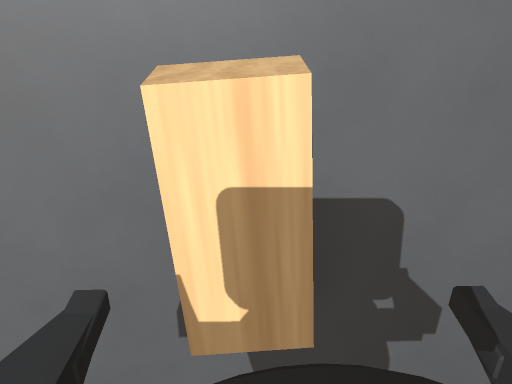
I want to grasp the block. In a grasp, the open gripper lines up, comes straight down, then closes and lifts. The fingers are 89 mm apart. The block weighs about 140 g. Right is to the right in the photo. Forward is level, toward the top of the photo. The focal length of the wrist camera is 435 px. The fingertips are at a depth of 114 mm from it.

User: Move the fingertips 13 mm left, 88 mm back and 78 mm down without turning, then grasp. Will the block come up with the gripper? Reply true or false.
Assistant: false
